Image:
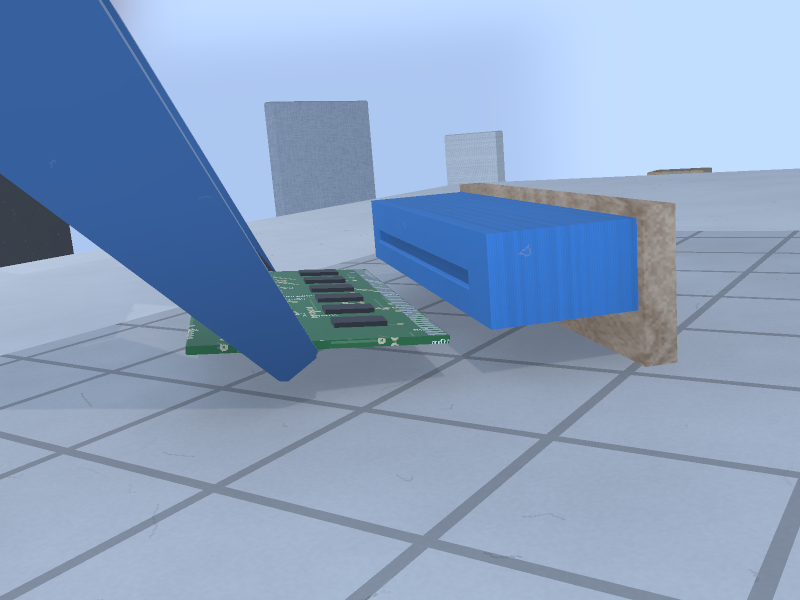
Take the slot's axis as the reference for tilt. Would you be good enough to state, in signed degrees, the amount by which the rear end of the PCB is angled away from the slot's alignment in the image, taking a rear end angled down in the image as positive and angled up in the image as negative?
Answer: -5°

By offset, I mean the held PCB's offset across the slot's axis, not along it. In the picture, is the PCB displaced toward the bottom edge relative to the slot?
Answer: Yes

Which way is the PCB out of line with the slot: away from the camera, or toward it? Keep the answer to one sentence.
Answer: It is out of line toward the camera.

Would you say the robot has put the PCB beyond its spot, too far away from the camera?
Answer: No
